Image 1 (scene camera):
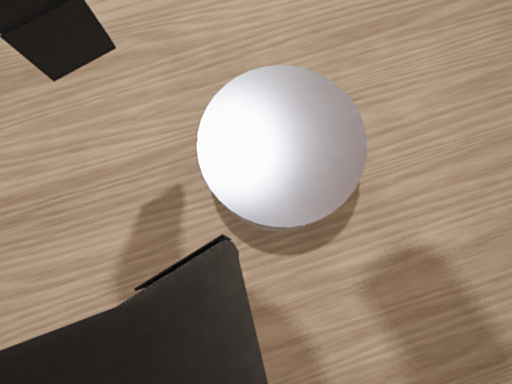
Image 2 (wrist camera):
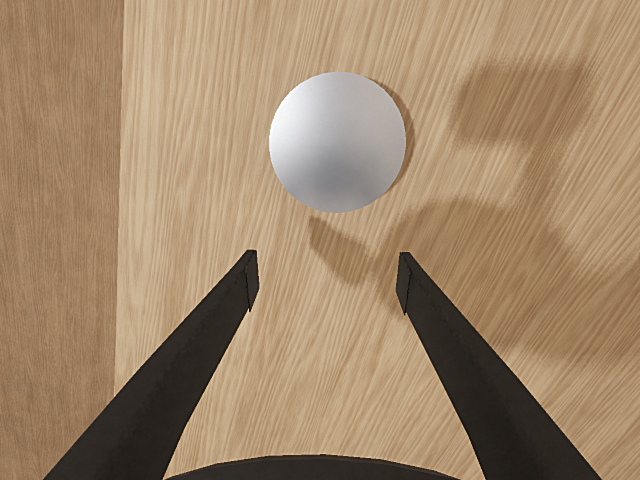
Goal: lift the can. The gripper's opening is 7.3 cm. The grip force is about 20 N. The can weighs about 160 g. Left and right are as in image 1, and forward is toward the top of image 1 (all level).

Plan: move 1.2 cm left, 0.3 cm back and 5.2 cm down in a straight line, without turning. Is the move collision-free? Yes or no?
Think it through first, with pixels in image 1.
Path of the gripper's tip: (138, 156) to (153, 194)
Height above the table: 9.3 cm to 4.2 cm
Nothing is in the way.
Answer: Yes
